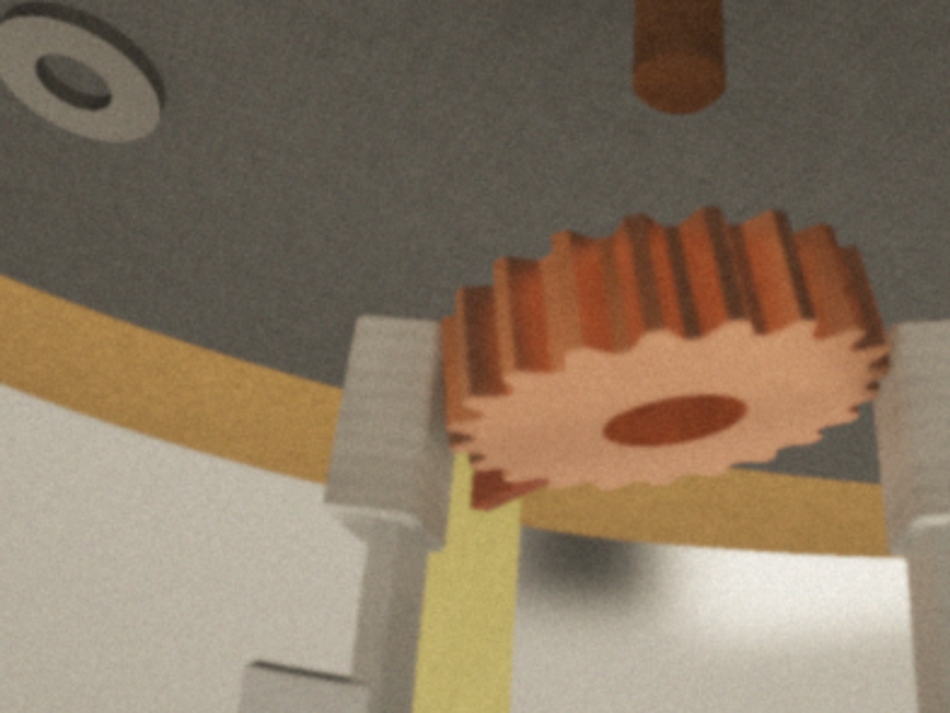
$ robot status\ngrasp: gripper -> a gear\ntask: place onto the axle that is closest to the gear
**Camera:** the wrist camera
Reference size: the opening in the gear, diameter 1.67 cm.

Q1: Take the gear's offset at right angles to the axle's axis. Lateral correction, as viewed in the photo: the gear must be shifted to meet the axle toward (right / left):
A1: Right

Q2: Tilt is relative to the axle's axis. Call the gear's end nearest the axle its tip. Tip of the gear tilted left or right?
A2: Left

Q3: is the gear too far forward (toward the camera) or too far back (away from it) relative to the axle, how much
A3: too far forward, 2.4 mm
